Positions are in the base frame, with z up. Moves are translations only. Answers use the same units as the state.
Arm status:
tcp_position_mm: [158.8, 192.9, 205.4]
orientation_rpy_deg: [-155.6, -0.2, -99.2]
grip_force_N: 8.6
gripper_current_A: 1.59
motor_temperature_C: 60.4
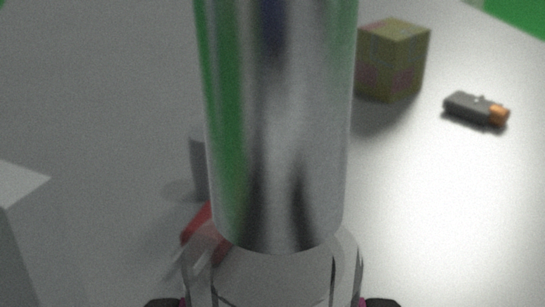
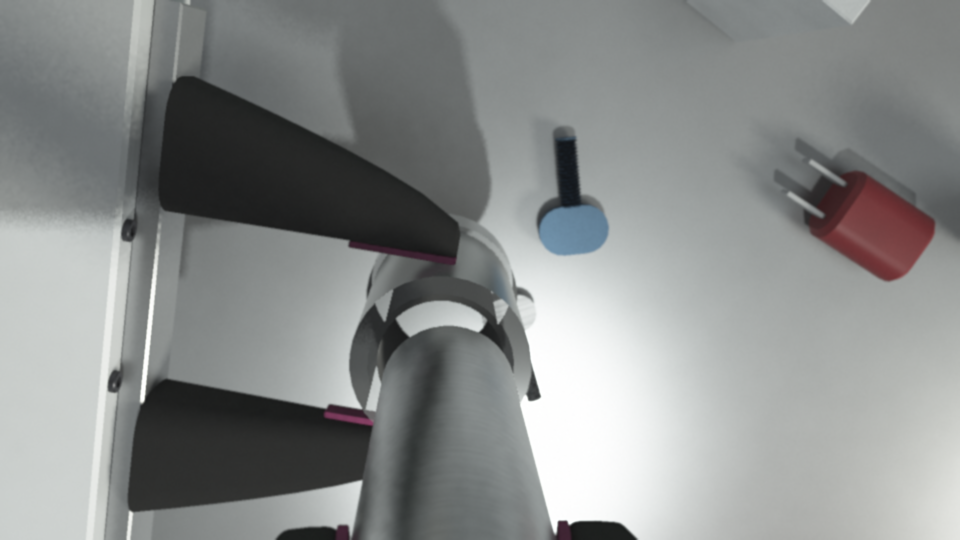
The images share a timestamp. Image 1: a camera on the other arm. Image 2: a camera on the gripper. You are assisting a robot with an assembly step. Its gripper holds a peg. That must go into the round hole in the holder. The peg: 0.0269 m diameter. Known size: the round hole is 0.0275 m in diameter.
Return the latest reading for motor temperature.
60.4 C
